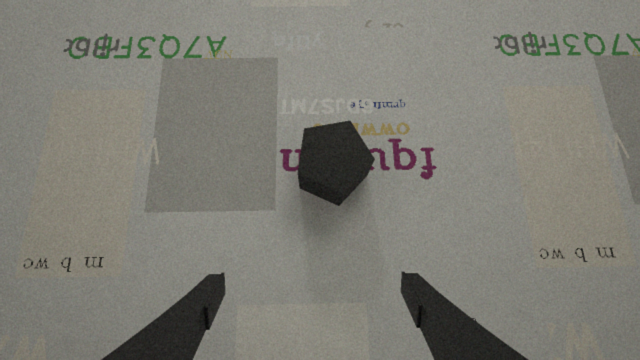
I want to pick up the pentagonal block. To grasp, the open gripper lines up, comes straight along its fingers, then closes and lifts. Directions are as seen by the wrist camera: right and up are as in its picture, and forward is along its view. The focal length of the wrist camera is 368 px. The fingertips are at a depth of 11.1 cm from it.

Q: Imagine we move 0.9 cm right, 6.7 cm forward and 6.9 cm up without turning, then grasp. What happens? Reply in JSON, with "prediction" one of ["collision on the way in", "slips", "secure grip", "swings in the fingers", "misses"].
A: {"prediction": "misses"}

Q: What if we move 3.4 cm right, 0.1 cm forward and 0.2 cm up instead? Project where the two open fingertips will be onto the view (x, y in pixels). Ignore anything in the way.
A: (337, 273) and (509, 272)
